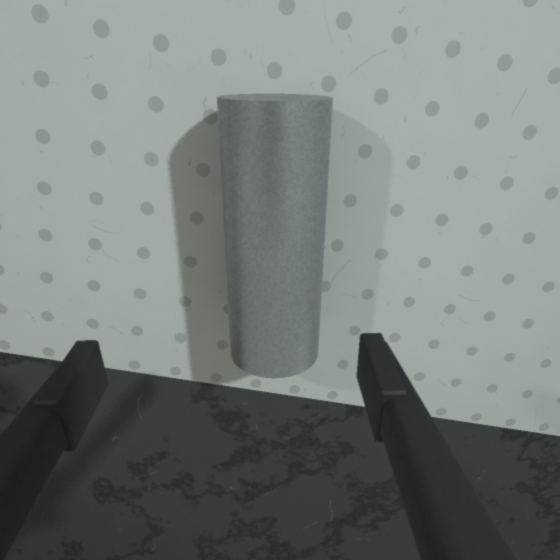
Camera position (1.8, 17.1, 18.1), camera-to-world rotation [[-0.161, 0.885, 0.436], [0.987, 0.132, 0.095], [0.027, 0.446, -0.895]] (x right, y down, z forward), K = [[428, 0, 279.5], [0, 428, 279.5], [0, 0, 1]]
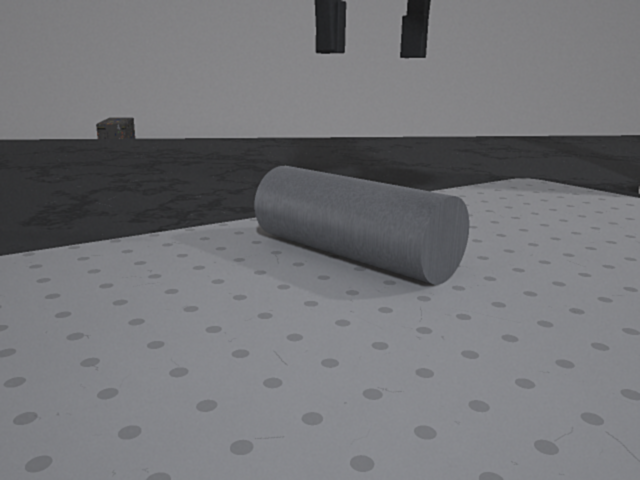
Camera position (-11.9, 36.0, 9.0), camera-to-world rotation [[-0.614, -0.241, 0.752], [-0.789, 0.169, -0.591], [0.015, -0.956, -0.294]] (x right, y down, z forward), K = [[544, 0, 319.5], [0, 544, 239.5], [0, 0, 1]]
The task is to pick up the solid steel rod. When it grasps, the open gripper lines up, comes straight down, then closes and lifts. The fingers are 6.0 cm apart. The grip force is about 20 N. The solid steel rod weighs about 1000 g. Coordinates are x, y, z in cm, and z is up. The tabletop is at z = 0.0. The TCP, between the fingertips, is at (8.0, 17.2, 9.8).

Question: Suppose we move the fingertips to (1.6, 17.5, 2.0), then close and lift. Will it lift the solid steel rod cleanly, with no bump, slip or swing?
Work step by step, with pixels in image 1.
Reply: Open fingertips: (190, 65) and (369, 63)
Their height above the table: 2.0 cm
Way in: clear.
Between the pads: nothing. They close 0.5 cm to the side of it.
Answer: No.
